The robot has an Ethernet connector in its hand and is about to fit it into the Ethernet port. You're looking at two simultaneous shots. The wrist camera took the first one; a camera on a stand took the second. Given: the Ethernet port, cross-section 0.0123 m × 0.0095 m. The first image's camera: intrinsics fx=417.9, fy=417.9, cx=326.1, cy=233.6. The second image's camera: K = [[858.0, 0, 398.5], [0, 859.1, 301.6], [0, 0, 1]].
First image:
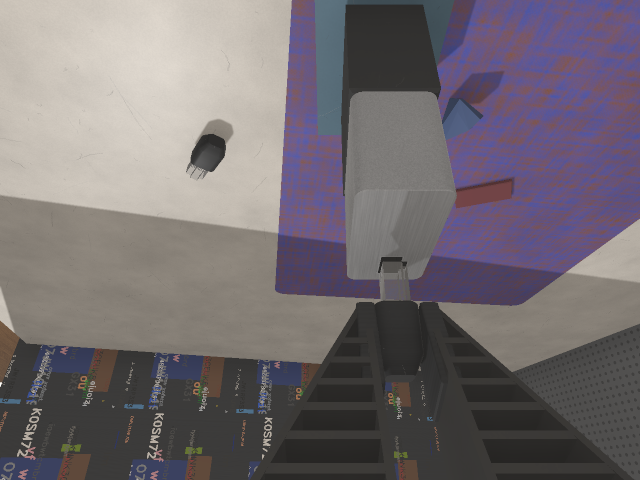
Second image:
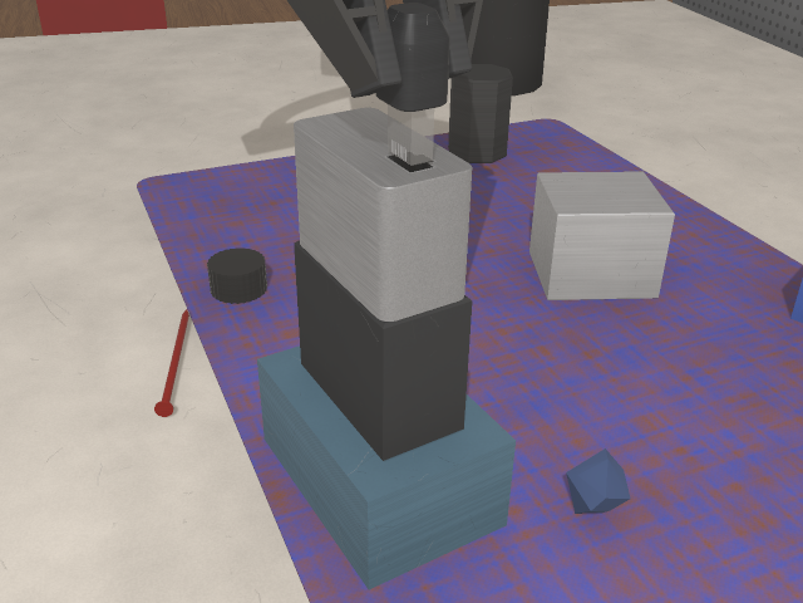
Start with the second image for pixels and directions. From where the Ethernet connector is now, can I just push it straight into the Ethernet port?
Yes. It's lined up and straight, so slide it straight in.
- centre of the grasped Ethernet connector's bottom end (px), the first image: [390, 269]
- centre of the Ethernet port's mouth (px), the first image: [389, 265]
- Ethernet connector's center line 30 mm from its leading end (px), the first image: [397, 354]
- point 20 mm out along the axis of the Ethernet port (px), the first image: [394, 319]
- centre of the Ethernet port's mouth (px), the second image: [409, 161]
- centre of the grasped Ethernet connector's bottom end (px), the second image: [409, 156]
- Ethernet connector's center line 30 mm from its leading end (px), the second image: [412, 39]
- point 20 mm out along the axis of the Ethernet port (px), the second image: [411, 86]
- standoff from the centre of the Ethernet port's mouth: 1.5 mm
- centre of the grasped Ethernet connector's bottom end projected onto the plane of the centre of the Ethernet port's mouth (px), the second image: [409, 161]
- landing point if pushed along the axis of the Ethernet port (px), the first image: [389, 265]
